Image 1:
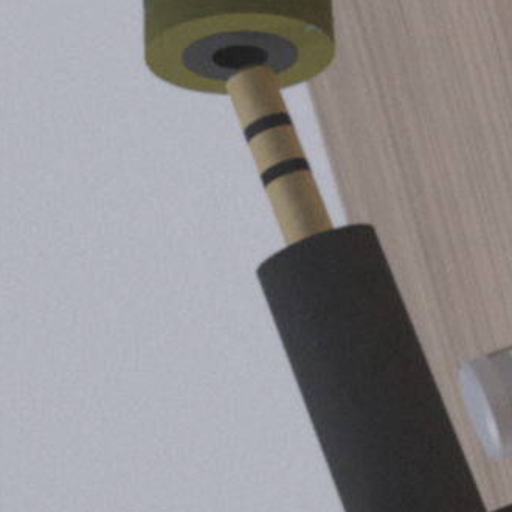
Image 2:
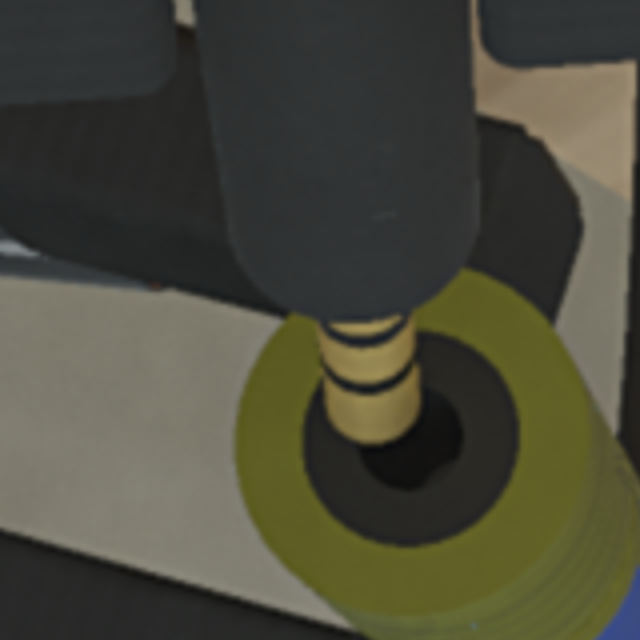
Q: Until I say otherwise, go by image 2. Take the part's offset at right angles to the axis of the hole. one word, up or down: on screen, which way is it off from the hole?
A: up
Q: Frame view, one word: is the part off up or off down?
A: up
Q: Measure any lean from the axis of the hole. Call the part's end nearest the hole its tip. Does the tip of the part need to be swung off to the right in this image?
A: Yes.
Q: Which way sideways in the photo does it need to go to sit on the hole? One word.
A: right
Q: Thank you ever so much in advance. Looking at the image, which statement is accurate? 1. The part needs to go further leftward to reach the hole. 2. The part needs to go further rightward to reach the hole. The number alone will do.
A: 2
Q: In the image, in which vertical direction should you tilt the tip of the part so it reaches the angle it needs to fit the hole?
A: Up
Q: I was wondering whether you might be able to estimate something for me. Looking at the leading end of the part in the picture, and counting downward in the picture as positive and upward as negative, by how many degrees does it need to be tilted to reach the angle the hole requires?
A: -16°
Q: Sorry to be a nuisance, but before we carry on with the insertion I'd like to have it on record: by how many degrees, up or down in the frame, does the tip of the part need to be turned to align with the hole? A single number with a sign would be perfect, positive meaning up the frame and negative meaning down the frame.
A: +16°
